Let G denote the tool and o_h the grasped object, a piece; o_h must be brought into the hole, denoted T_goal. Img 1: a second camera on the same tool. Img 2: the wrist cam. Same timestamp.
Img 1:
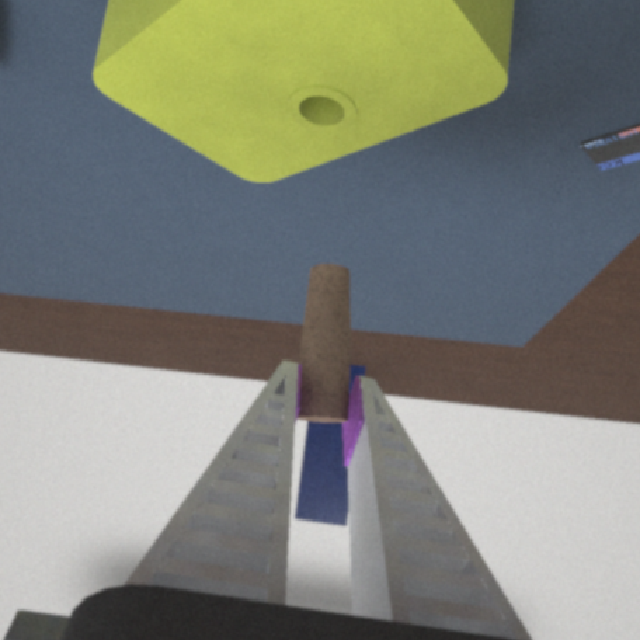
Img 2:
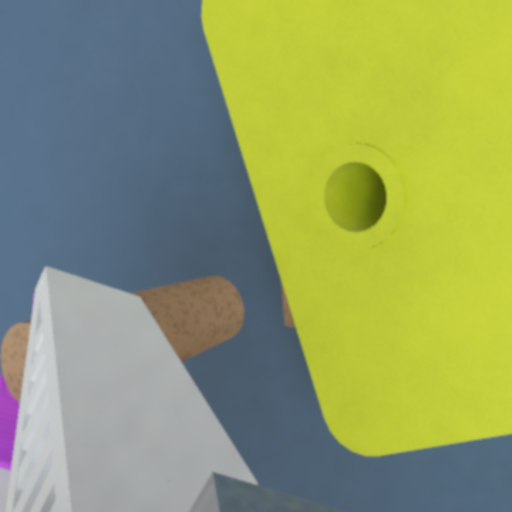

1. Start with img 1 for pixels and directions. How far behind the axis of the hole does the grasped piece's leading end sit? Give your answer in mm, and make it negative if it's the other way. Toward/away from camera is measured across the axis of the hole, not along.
-12

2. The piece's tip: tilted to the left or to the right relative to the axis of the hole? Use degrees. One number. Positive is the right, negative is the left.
-4

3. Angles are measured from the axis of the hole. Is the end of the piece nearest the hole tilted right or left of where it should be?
left
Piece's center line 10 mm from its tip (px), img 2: (180, 320)
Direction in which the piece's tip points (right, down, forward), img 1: [0.06, -0.99, 0.14]
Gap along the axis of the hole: 58 mm
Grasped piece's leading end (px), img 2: (218, 307)

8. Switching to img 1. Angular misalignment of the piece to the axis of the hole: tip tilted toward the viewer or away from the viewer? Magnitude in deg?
1 degree toward
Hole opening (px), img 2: (354, 197)
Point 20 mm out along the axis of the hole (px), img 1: (313, 168)
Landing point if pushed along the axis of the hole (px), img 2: (383, 261)
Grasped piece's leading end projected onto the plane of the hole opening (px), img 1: (354, 91)
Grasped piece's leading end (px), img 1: (330, 270)
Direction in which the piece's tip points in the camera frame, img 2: [0.73, -0.24, 0.64]
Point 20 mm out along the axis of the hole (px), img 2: (302, 207)
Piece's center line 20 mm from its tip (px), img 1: (326, 338)
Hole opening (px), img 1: (321, 111)
